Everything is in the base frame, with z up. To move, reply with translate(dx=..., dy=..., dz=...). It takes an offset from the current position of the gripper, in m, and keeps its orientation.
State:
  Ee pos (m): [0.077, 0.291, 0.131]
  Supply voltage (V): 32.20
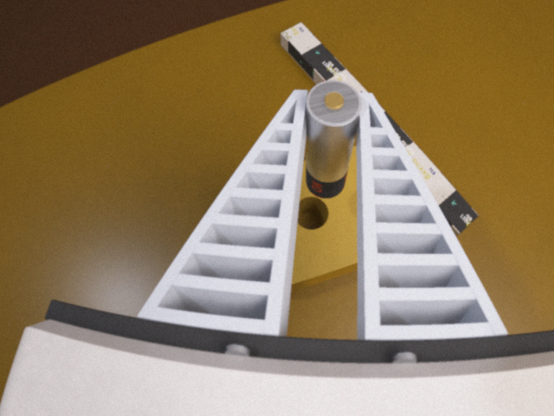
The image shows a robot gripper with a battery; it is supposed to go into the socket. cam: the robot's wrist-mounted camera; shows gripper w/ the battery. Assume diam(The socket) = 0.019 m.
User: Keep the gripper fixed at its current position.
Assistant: translate(dx=0.000, dy=0.000, dz=0.000)
